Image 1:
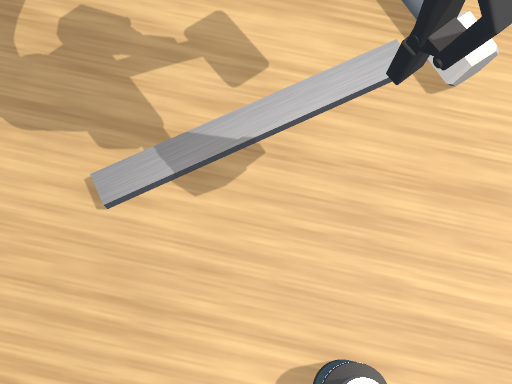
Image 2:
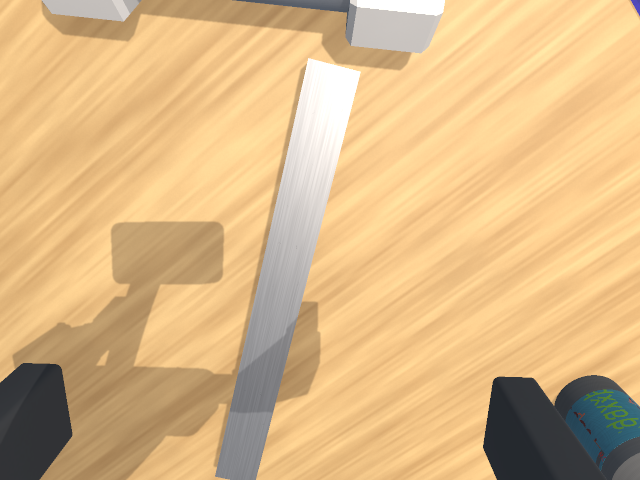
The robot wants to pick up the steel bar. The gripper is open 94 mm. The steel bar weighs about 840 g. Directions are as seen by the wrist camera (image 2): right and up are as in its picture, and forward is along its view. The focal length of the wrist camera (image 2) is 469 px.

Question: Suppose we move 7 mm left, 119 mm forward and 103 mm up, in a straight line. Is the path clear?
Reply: Yes

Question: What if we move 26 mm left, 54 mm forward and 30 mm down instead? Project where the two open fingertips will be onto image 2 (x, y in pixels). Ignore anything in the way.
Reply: (76, 435) and (353, 443)

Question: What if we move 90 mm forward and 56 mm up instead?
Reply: (184, 193) and (410, 199)
